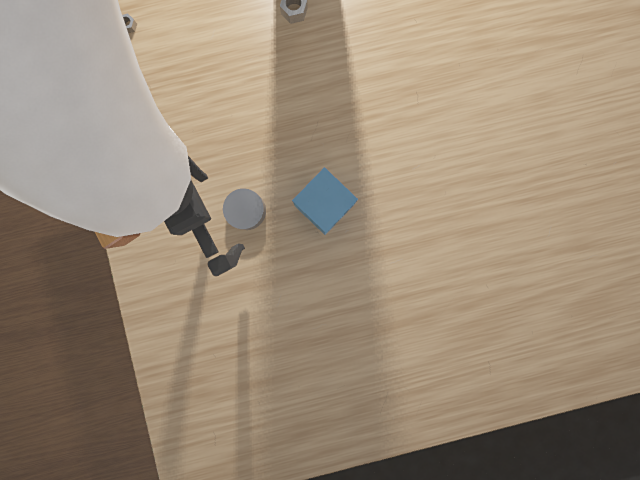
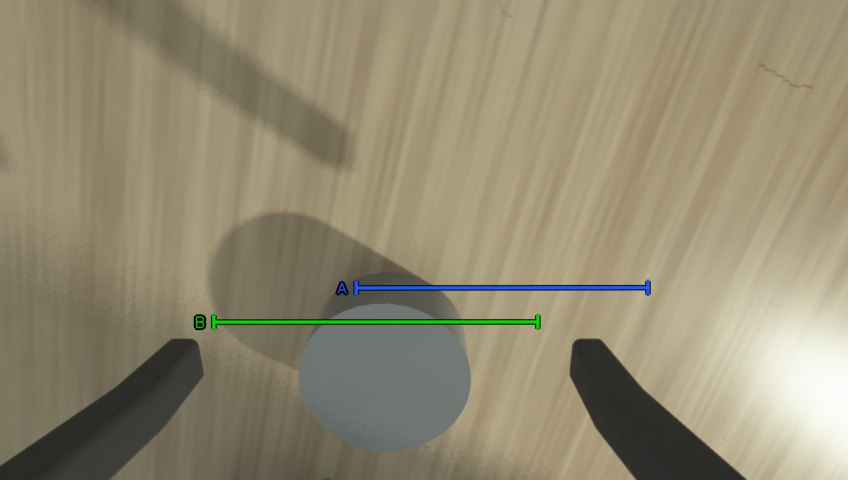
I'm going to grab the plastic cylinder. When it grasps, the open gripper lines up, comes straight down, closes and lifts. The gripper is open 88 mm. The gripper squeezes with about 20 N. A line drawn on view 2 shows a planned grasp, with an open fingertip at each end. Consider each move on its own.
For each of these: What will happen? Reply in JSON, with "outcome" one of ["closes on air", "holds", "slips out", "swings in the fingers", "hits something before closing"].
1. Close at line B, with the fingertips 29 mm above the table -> {"outcome": "closes on air"}
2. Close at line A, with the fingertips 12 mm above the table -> {"outcome": "hits something before closing"}
